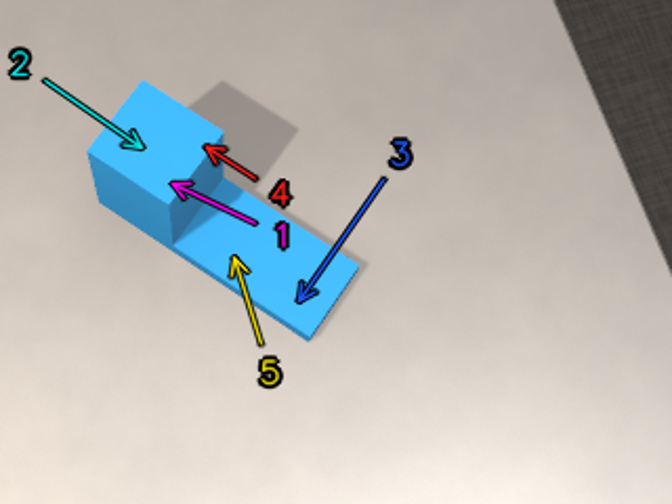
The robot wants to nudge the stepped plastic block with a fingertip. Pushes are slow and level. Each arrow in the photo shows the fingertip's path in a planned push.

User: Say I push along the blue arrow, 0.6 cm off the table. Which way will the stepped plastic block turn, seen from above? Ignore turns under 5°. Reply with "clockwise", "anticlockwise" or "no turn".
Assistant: clockwise
